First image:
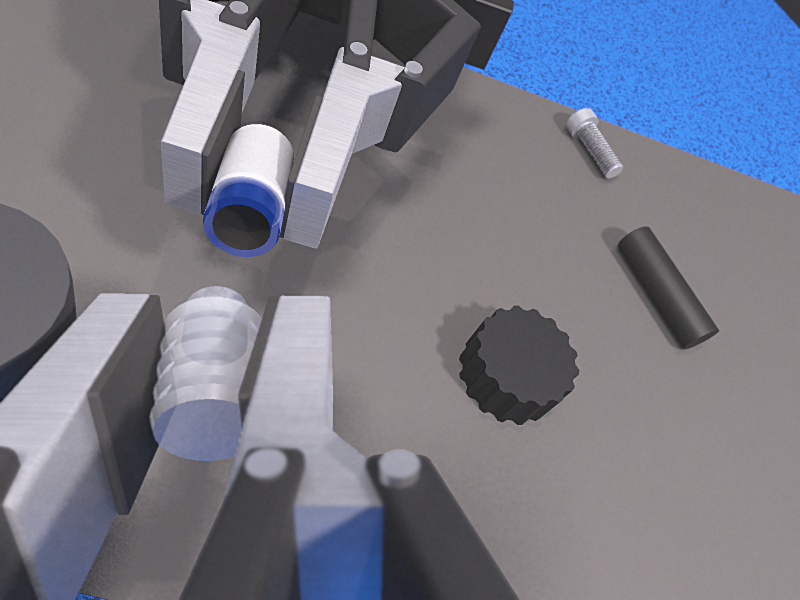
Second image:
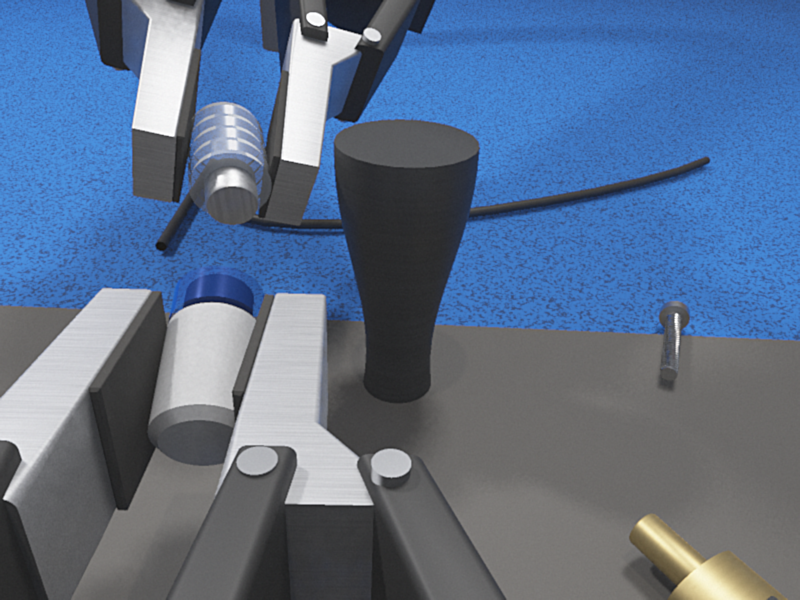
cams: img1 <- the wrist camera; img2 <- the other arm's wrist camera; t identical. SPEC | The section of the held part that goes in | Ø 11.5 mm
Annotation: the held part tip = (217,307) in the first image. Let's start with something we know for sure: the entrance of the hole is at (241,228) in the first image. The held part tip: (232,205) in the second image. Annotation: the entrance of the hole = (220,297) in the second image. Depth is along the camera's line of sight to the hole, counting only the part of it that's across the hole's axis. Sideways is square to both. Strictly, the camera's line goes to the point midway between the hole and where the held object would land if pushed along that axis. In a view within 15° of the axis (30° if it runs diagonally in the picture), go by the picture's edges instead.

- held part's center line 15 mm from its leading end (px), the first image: (213,366)
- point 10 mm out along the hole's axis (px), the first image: (234,257)
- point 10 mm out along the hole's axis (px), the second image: (224,262)
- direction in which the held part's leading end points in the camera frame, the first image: [-0.15, -0.69, 0.71]
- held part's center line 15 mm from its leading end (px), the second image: (228,165)

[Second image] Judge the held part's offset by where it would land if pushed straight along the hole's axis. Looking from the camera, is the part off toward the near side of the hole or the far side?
Near side
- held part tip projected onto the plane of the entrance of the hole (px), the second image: (222,292)

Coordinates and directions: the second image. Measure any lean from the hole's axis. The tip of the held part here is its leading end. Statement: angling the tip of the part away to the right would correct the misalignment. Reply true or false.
false

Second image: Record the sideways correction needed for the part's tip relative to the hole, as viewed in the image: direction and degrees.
Left, 8°
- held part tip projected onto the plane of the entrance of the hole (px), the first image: (239,222)
